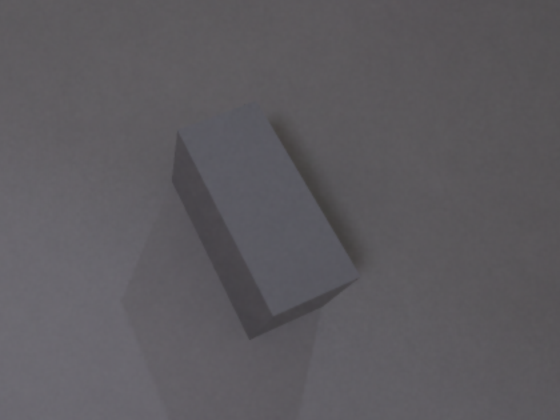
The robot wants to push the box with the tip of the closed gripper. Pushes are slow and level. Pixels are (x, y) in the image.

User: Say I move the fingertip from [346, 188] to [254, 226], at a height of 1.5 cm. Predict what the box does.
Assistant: It slides along with almost no turn.
